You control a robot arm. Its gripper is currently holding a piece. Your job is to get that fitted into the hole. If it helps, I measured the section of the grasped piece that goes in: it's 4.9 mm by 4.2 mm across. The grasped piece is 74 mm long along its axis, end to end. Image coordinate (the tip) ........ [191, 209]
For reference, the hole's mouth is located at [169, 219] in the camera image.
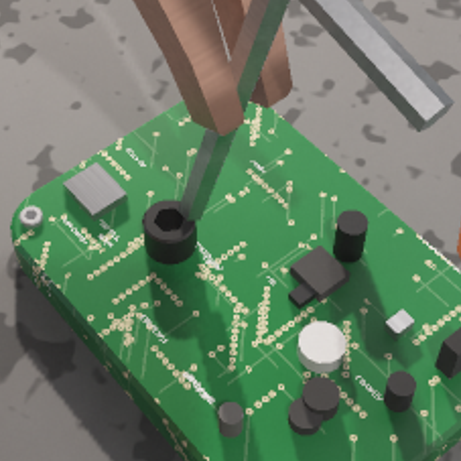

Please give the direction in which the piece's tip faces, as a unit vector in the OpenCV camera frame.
[-0.11, 0.44, 0.89]
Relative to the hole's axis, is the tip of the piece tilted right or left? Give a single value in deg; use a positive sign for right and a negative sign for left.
-9.1
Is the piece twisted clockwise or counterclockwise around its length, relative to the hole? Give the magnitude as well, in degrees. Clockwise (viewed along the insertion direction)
Clockwise, 0.2°
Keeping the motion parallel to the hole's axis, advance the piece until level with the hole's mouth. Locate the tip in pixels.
[191, 212]
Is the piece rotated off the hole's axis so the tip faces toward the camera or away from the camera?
Away
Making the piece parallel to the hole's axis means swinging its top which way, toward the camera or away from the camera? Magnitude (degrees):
Away, 12.6°
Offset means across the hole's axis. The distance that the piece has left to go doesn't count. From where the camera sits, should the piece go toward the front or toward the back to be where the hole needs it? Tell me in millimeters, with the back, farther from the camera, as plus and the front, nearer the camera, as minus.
-1.4 mm
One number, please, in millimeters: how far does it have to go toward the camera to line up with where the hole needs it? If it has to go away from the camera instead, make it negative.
+1.4 mm
